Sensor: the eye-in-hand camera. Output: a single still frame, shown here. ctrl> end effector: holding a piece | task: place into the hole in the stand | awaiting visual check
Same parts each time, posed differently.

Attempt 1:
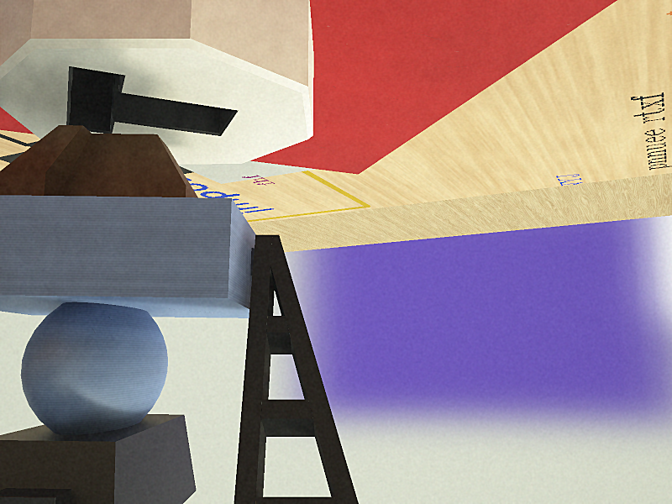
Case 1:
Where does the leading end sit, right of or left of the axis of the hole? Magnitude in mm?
left, 6 mm

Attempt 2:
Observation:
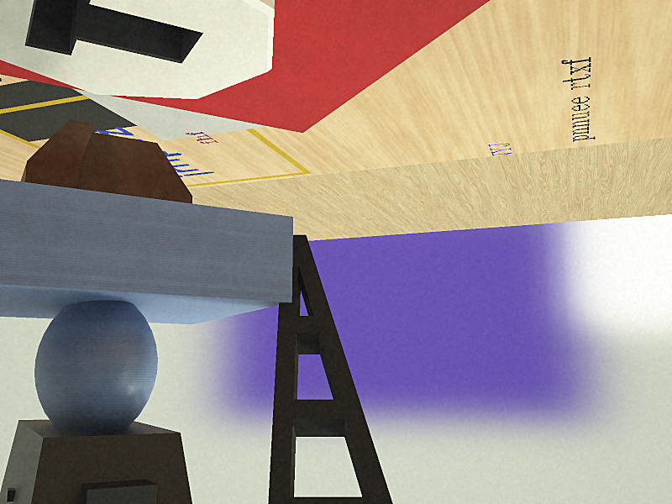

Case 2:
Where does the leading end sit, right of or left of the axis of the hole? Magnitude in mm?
0 mm

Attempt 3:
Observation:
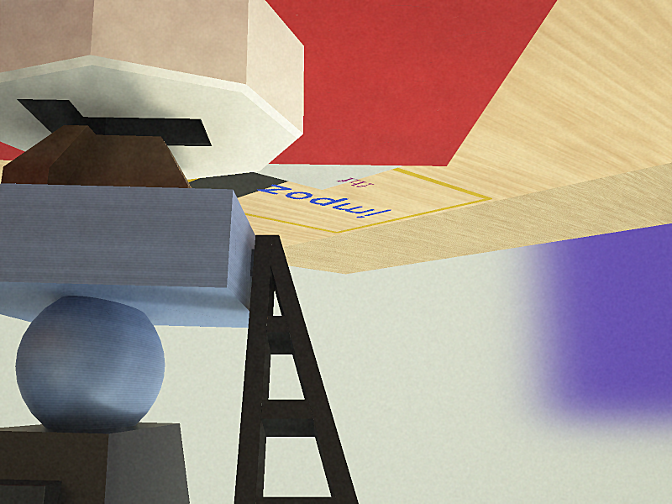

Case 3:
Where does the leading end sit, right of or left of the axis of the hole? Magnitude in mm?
left, 1 mm

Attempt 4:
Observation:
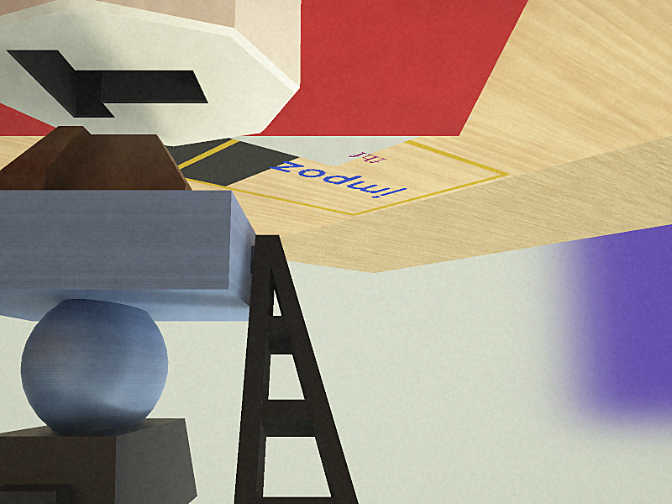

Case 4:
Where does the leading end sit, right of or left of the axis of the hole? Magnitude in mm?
0 mm

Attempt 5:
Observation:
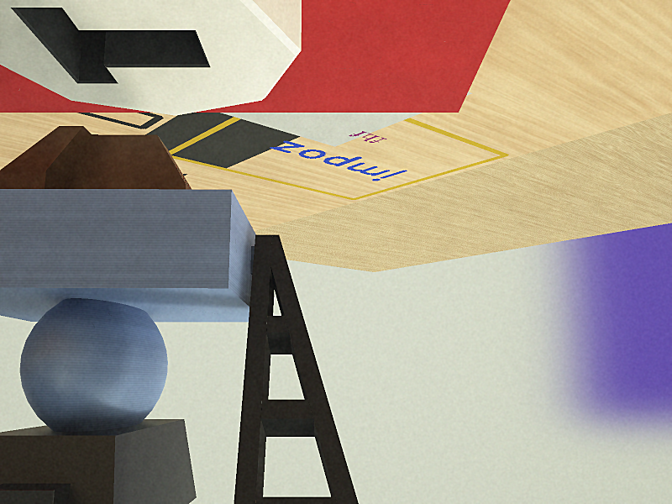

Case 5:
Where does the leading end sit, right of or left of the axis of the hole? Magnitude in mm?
0 mm

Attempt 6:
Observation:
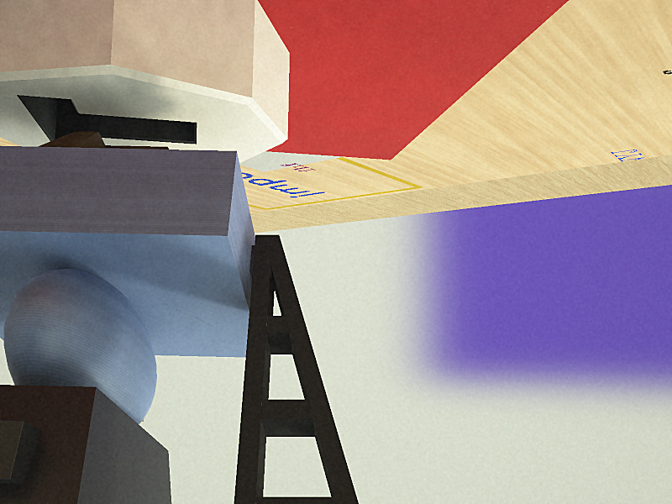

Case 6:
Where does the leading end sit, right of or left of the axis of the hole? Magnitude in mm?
right, 3 mm

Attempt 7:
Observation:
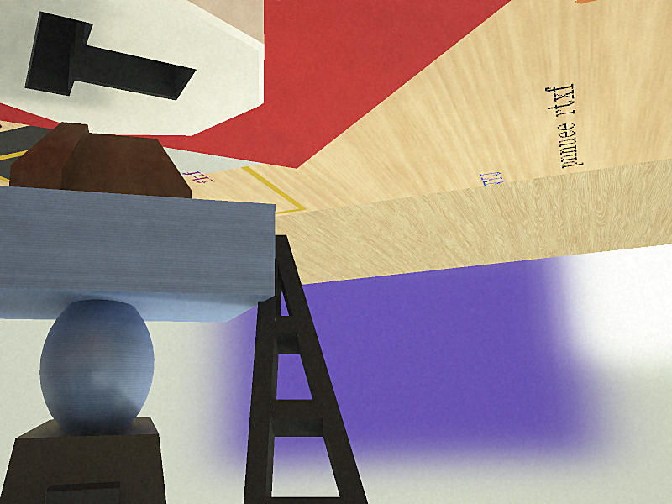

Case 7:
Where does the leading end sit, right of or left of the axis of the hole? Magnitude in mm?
right, 1 mm

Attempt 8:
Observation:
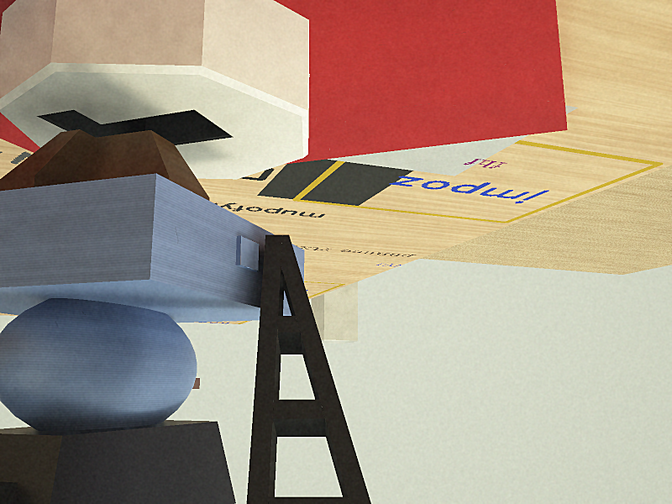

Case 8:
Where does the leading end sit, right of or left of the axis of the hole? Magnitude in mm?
left, 5 mm
